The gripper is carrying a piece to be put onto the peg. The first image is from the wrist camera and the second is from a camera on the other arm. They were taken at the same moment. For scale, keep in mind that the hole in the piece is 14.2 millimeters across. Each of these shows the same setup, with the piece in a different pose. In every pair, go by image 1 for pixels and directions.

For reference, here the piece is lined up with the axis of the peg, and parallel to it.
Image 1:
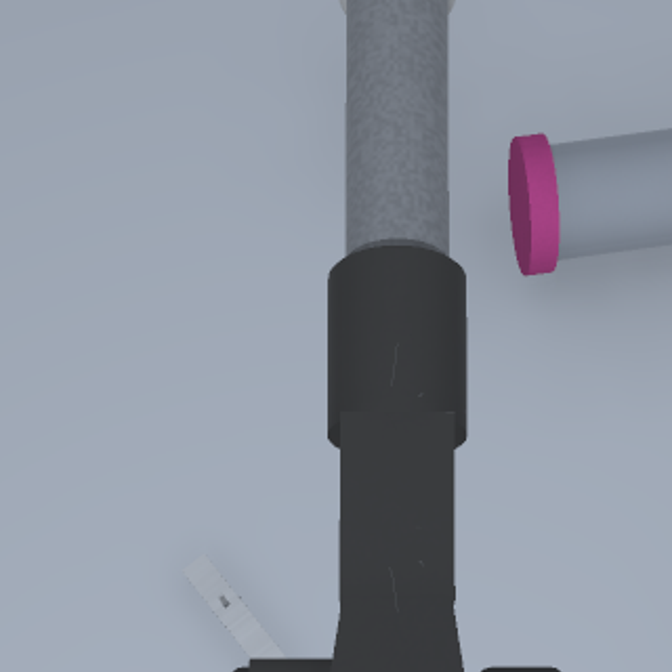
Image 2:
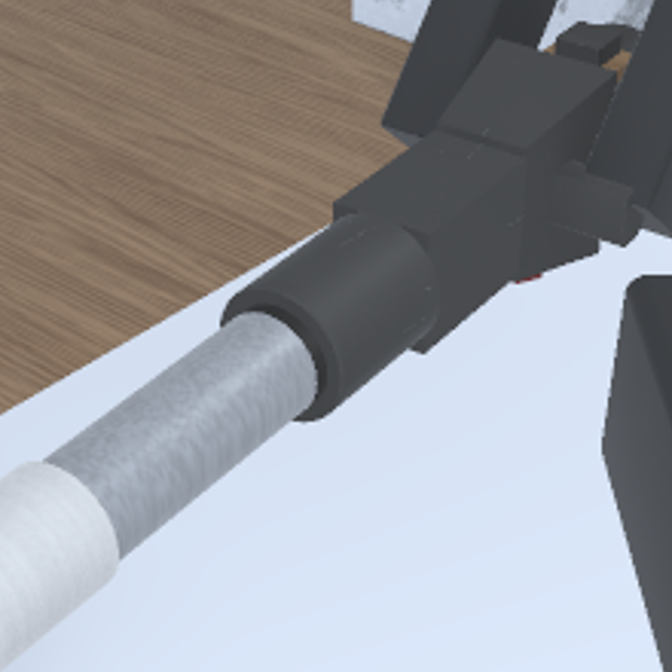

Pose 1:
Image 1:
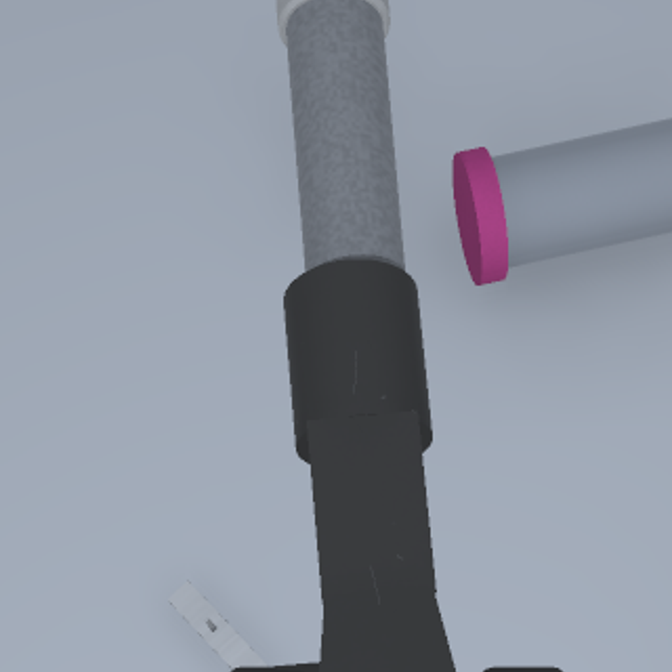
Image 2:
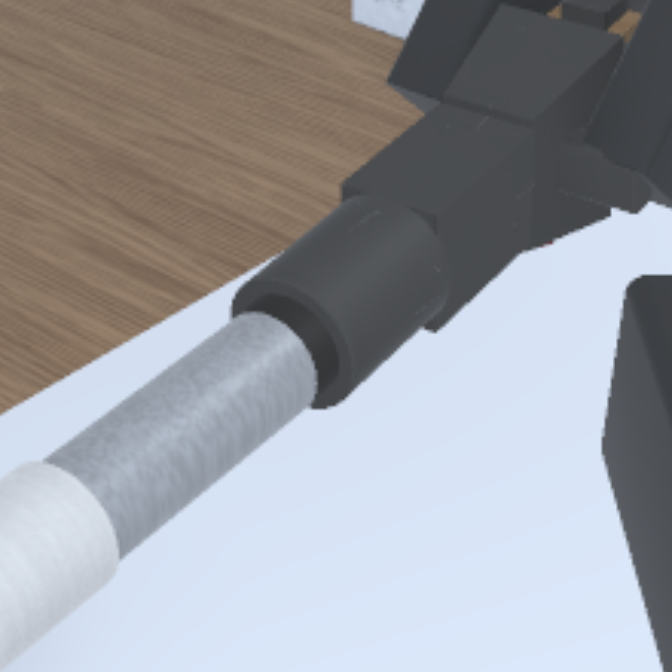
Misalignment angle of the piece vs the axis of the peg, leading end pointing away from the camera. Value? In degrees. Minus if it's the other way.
3
